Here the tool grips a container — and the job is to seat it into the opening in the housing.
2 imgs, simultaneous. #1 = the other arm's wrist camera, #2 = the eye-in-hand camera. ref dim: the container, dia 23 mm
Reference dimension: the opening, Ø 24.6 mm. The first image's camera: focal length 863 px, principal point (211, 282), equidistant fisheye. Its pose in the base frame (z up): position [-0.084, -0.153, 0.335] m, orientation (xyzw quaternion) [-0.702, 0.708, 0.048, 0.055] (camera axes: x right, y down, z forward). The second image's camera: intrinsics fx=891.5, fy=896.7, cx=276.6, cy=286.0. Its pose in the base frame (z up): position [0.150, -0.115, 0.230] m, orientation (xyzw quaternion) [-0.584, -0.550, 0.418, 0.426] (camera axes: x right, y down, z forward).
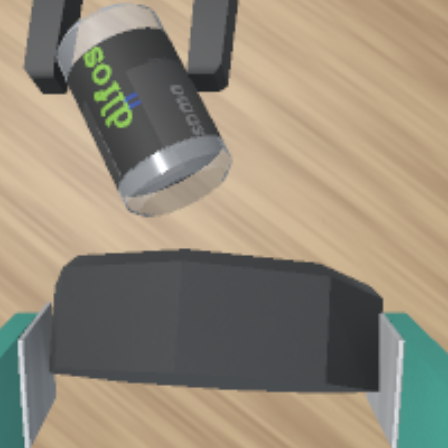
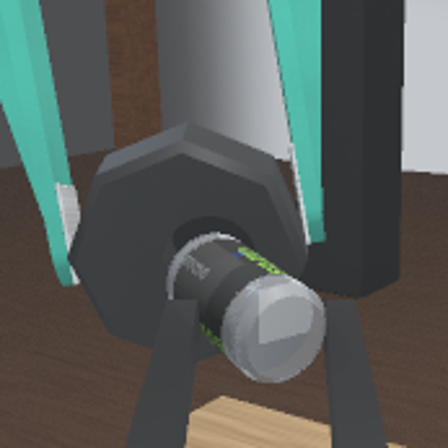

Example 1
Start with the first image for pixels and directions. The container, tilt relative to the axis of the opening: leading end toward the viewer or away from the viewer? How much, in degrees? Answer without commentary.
4° toward
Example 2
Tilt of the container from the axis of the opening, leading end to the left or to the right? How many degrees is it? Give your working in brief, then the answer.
Leading end at (184, 192)
30 mm back along its center line: (122, 69)
If it were straight, that would be at (194, 52)
The difference has a component of 71.0 px to the left
At about 4.86 px/mm, that's 71.0 / 4.86 = 14.6 mm
Its tail end leans asin(14.6 / 30) = 29° that way, so its leading end points to the right
Answer: 29° right
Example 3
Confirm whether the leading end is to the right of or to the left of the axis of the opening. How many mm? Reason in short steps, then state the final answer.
Leading end at (184, 192), opening at (181, 277)
Gap along the axis ≈ 16.4 mm
Pushed straight in, it lands at (178, 275)
Its miss has a component of 3.4 px to the left
Scale that way ≈ 5.16 px/mm
Offset = 3.4 / 5.16 = 0.7 mm
Answer: 0.7 mm left
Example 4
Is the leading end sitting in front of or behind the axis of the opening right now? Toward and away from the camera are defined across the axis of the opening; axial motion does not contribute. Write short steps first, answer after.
The first image: leading end at (184, 192), opening at (181, 277)
The second image: leading end at (206, 275), opening at (210, 259)
Let g be the gap along the axis, d the offset away from the first image's camera, and s the offset to the right in the first image
s ≈ -0.7 mm
In the first image it looks 16.6 mm out along the axis: 0.99 g - 0.16 d = 16.6
In the second image it looks 4.1 mm out along the axis: 0.41 g + 0.85 d + 0.34 s = 4.1
Solving: g = 16.3 mm, d = -2.8 mm
Answer: In front
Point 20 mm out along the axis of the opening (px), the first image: (188, 179)
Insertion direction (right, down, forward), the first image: [-0.06, 0.99, -0.15]
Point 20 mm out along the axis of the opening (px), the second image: (205, 292)
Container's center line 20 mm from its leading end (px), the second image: (243, 304)
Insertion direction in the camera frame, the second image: [0.00, -0.43, 0.90]
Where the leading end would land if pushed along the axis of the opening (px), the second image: (210, 249)
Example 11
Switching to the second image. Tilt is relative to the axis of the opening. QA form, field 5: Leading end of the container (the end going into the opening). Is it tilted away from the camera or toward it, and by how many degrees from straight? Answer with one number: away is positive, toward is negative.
8°
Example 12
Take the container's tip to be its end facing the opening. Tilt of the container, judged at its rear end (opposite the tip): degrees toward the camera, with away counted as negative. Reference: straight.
8°
